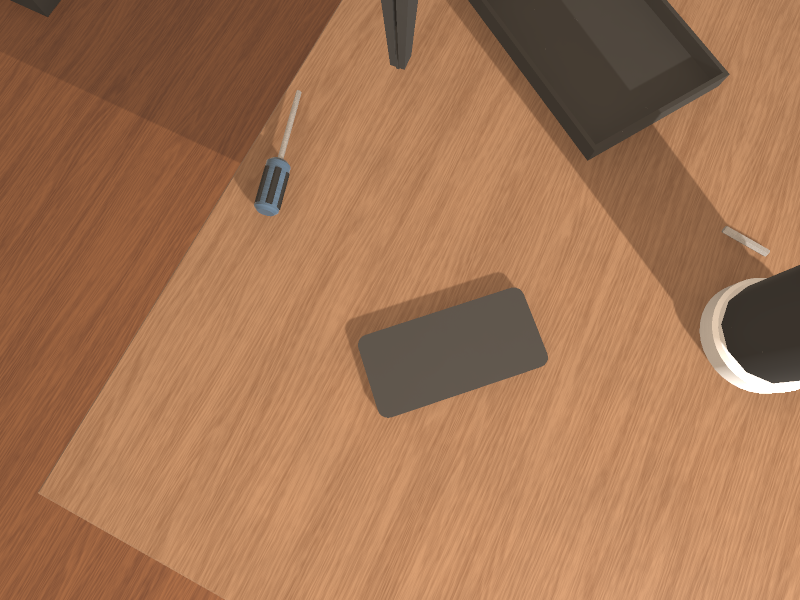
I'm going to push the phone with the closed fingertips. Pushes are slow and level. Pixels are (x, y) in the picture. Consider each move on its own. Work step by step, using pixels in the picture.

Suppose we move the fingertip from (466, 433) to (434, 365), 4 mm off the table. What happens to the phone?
Center of mass: (452, 351)
Looking along the push, its line passes 18 mm left of the center of mass.
Pushing on the left turns it clockwise.
Answer: It slides, and turns clockwise by about 20° (seen from above).

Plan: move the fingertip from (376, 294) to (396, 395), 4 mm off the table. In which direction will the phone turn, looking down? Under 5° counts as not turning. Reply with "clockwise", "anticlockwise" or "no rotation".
Center of mass: (452, 351)
Looking along the push, its line passes 50 mm right of the center of mass.
Pushing on the right turns it counterclockwise.
Answer: anticlockwise

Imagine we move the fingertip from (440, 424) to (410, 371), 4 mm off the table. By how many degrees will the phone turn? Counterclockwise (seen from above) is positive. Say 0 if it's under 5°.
Center of mass: (452, 351)
Looking along the push, its line passes 37 mm left of the center of mass.
Pushing on the left turns it clockwise.
Answer: -23

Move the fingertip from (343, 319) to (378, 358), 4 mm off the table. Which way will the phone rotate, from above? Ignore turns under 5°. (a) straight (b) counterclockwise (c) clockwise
Center of mass: (452, 351)
Looking along the push, its line passes 46 mm right of the center of mass.
Pushing on the right turns it counterclockwise.
Answer: b

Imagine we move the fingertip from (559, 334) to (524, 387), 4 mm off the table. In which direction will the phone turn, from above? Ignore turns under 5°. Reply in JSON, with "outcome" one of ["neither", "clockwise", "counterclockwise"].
Center of mass: (452, 351)
Looking along the push, its line passes 62 mm left of the center of mass.
Pushing on the left turns it clockwise.
Answer: {"outcome": "clockwise"}
